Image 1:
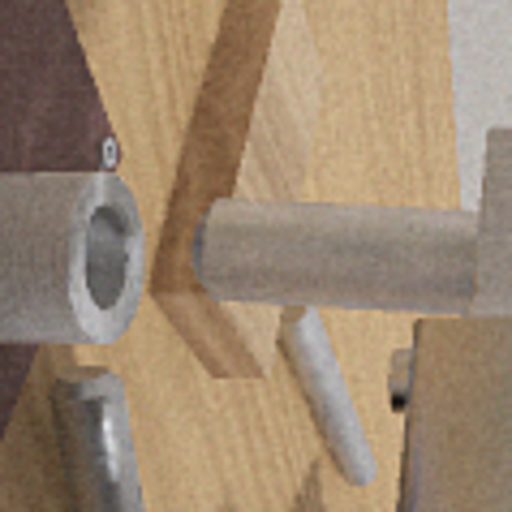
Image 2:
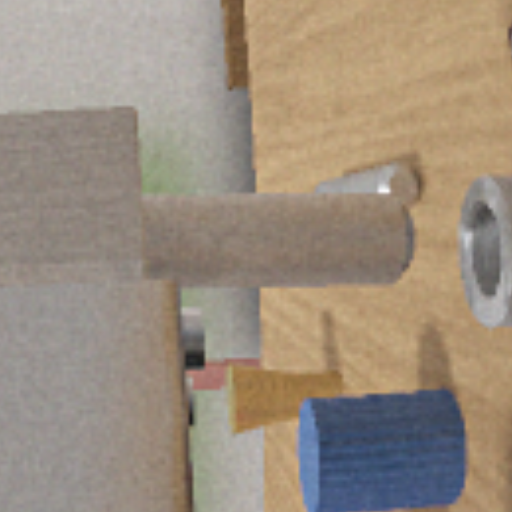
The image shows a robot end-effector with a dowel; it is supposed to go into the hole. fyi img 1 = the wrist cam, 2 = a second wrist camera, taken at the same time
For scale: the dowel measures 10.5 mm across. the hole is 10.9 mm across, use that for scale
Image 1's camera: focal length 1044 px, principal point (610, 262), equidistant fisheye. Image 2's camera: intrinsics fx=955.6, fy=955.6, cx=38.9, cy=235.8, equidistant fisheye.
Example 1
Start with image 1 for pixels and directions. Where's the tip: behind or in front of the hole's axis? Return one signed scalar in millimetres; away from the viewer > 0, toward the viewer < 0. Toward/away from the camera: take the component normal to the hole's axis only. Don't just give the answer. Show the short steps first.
Image 1: tip at (202, 248), hole at (110, 257)
Image 2: tip at (404, 238), hole at (482, 252)
Let g be the gap along the axis, d the offset away from image 1's camera, and s the offset downward in image 1
s ≈ -0.9 mm
In image 1 it looks 9.6 mm out along the axis: 0.89 g + 0.46 d = 9.6
In image 2 it looks -2.0 mm across the axis (down is positive): -0.81 d + 0.58 s = -2.0
Solving: g = 9.8 mm, d = 1.8 mm
Answer: 1.8
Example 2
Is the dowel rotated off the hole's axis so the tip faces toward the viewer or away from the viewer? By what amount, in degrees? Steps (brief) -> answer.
If it were straight, the dowel would be seen about 68° from end-on
It's seen about 72° from end-on
Its tail end leans 72 - 68 = 4° away from the viewer, so its tip points toward the viewer
Answer: toward, 4°
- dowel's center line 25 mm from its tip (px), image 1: (442, 261)
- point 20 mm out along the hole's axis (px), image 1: (289, 257)
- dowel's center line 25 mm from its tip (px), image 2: (192, 241)
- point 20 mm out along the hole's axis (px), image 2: (320, 260)
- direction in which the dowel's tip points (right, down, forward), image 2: [1.00, -0.01, 0.00]
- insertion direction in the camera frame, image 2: [0.99, -0.05, -0.09]
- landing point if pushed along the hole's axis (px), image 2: (482, 234)
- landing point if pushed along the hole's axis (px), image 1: (118, 248)
